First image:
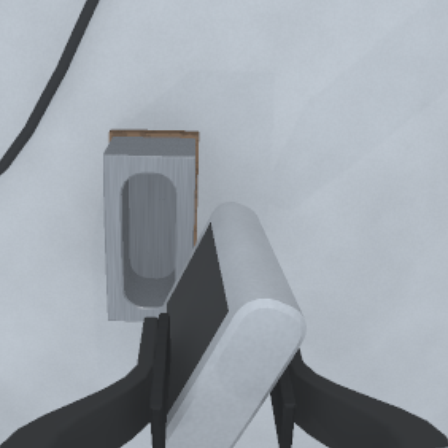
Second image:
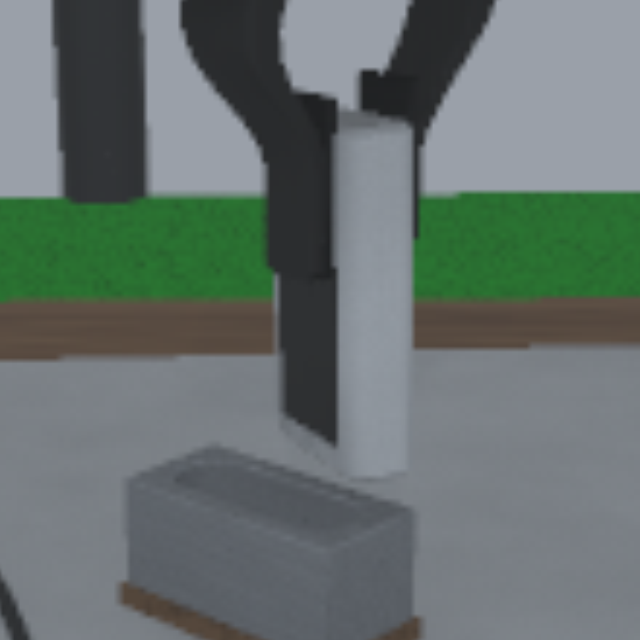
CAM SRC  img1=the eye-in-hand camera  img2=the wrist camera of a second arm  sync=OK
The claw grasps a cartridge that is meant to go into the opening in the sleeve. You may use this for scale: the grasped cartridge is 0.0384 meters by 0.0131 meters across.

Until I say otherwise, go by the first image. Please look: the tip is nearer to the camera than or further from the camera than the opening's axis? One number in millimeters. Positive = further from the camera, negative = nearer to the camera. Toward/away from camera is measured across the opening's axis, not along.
3.9

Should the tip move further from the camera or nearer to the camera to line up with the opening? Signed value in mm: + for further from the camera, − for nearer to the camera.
-3.9

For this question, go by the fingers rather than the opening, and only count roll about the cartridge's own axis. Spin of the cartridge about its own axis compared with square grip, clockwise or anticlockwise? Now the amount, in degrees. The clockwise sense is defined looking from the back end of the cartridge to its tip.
Clockwise, 27 degrees

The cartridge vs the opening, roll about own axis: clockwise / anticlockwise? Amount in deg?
Clockwise, 25 degrees

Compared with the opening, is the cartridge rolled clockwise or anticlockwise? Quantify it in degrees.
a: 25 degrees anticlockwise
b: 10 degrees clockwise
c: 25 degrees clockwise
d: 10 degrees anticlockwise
c

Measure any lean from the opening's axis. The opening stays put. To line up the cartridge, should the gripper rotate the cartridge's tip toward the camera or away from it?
Rotate the tip 3° toward the camera.

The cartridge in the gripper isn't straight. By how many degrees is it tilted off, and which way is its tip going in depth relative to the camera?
3°, tip away from the camera

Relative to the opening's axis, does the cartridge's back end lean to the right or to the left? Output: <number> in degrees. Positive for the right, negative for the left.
1

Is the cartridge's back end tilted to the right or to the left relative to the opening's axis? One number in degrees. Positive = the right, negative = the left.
1
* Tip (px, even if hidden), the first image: (210, 266)
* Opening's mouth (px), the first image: (149, 244)
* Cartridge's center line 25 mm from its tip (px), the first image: (216, 307)
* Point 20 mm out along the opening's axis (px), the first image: (143, 277)
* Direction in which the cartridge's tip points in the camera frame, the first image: [-0.05, -0.14, 0.99]
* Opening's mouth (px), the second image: (266, 493)
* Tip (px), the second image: (342, 451)
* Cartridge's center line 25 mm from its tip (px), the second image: (340, 318)
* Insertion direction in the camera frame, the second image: [0.02, 0.90, 0.43]
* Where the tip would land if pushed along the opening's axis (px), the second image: (342, 473)
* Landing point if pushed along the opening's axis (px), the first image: (209, 259)
